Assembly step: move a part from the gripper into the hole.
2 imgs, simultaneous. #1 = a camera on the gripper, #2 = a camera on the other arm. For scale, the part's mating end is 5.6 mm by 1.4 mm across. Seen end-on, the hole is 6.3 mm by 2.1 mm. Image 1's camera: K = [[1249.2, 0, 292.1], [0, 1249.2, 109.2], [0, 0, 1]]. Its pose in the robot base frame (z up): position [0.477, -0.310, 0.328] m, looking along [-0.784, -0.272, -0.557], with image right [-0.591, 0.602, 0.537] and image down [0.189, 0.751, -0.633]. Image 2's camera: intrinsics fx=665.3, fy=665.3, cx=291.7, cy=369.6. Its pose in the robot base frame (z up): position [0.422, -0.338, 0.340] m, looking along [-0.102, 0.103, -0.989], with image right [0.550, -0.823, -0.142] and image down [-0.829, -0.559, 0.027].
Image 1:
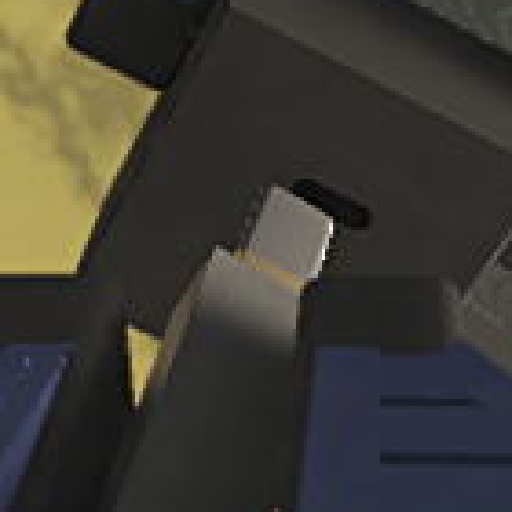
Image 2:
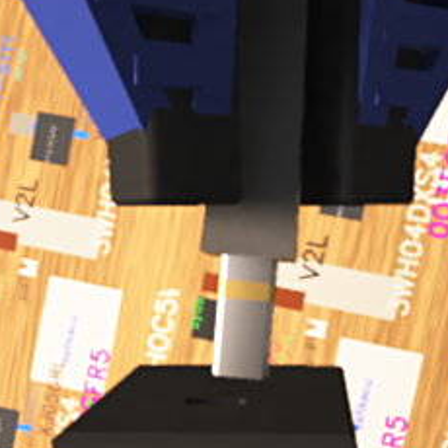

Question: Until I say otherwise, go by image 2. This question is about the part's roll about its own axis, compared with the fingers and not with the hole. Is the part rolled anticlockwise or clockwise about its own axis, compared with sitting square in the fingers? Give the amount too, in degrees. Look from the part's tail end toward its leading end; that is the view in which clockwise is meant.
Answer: Clockwise, 30.7°
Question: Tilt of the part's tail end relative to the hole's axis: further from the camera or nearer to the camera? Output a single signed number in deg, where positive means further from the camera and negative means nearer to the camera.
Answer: 7.6
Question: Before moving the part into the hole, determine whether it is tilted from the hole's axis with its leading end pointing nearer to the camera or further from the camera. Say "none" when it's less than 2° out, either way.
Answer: Nearer
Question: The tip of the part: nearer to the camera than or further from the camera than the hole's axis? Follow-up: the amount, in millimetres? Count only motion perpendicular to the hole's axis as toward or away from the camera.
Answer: Nearer, 0.3 mm
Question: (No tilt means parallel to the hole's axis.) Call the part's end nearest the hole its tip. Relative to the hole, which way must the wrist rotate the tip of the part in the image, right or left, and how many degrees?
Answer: Right, 6.2 degrees
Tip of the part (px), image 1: [297, 207]
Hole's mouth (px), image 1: [331, 204]
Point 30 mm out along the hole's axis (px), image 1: [307, 508]
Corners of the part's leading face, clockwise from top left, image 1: [268, 180], [337, 220], [327, 234], [258, 194]
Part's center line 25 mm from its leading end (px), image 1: [196, 478]
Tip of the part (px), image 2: [240, 376]
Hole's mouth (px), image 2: [215, 401]
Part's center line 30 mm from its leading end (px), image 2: [267, 60]
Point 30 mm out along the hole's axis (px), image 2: [205, 75]
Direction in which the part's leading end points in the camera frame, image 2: [-0.09, 0.99, 0.09]
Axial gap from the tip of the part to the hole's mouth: 2.5 mm
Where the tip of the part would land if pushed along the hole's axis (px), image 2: [240, 401]
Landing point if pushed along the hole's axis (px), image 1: [300, 189]
